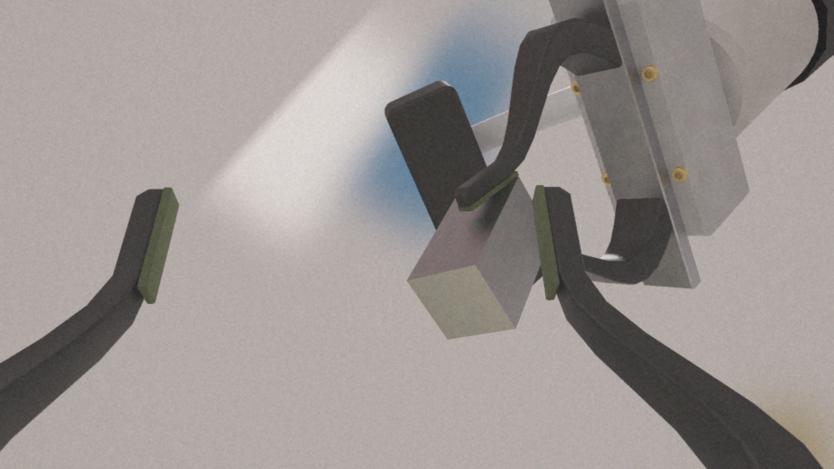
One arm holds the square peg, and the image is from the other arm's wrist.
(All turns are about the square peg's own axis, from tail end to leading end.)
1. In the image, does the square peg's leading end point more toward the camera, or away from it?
toward
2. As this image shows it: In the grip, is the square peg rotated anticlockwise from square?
yes
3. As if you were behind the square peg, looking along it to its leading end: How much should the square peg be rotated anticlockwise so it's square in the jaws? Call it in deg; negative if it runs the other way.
+5
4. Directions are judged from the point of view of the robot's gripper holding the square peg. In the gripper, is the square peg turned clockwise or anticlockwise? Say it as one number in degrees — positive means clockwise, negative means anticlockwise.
+5
